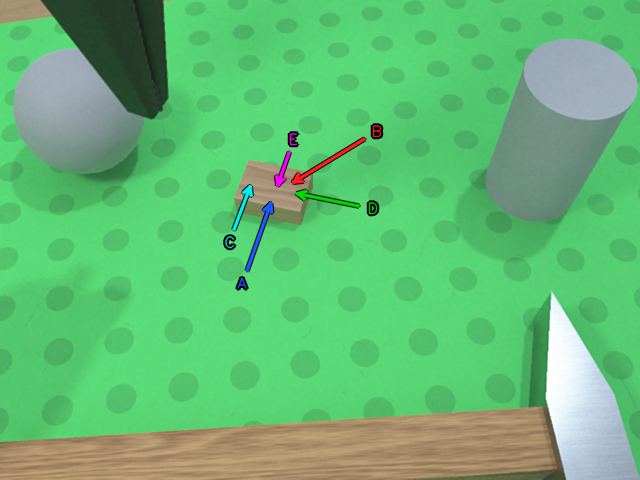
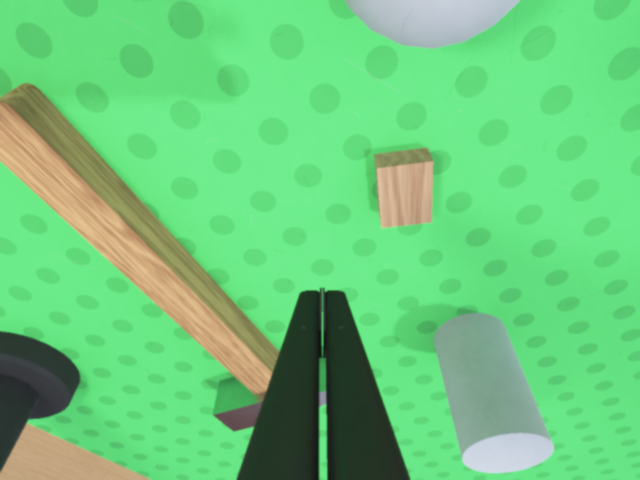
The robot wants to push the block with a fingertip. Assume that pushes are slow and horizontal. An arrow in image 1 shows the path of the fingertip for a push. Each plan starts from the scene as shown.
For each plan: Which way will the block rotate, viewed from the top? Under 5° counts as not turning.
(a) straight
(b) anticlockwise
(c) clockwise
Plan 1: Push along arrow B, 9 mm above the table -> c
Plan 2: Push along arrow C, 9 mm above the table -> c
